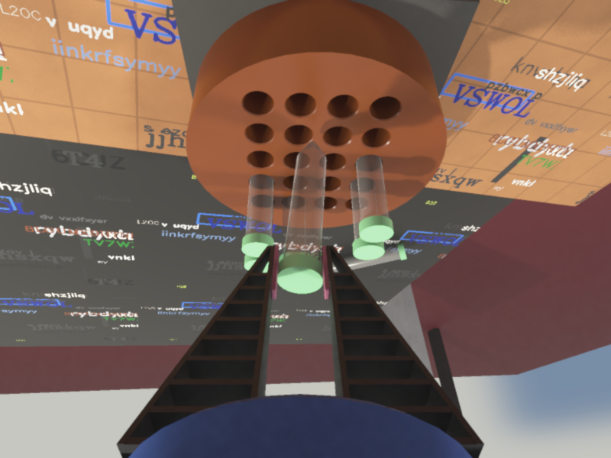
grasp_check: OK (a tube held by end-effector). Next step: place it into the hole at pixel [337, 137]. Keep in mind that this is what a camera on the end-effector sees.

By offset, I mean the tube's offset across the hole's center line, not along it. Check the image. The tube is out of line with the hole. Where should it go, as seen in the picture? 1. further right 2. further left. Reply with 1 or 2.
1
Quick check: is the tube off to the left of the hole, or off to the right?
It's off to the left.
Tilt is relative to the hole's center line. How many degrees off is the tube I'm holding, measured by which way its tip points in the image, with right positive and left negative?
4°
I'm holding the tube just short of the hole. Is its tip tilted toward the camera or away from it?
Away from the camera.
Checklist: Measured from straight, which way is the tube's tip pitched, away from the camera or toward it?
The tip is pitched 11° away from the camera.
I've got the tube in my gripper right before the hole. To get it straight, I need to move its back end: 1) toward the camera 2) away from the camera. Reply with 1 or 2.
2
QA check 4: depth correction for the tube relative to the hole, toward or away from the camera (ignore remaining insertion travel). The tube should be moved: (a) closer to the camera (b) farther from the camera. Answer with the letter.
b
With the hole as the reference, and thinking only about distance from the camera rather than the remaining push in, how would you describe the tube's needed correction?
Further from the camera
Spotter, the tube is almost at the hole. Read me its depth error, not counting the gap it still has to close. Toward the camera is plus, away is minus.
+6.4 mm
